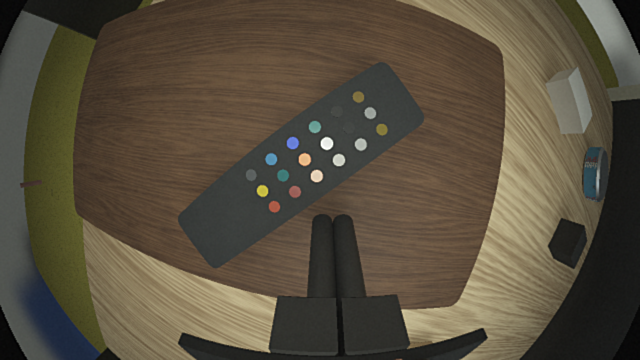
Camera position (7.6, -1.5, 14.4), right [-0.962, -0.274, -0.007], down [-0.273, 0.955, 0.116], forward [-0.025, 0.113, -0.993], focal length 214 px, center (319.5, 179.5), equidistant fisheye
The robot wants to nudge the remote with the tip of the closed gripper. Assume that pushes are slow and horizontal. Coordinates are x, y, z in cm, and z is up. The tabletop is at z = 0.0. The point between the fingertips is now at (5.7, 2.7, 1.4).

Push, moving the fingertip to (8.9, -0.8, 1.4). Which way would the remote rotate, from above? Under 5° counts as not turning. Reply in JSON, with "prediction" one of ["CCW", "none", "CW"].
{"prediction": "CCW"}
